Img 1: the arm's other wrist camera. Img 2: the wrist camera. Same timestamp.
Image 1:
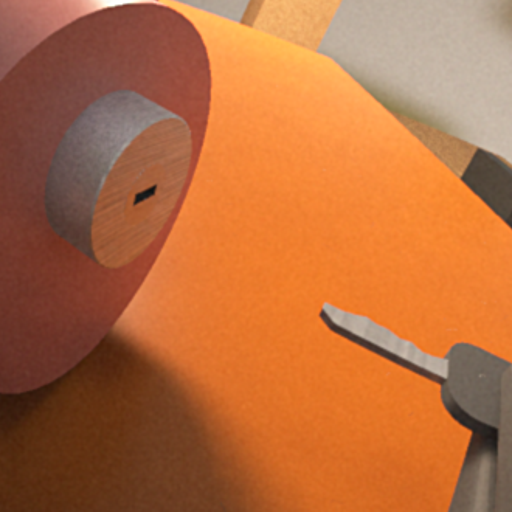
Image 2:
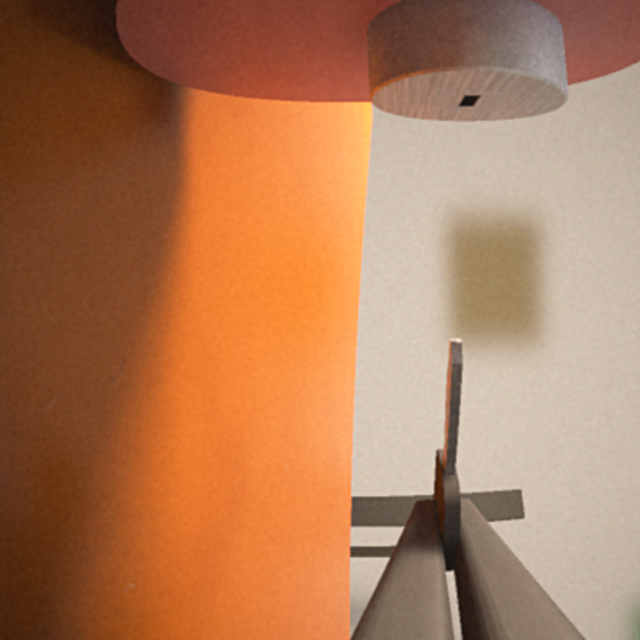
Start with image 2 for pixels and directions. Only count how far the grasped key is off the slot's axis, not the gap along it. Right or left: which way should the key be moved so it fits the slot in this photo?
right

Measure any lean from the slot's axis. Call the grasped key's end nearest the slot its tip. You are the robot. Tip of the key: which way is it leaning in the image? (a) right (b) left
a
